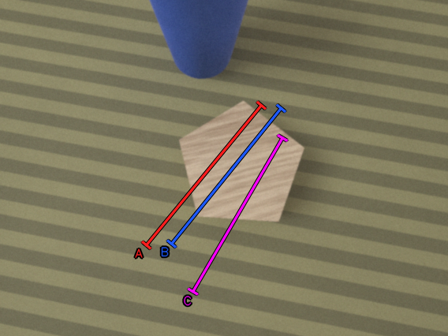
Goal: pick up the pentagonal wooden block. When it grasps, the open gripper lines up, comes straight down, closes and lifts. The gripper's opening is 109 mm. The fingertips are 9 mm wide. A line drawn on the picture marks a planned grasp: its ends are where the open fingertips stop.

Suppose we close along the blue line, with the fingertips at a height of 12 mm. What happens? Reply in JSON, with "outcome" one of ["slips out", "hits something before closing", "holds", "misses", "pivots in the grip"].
{"outcome": "holds"}
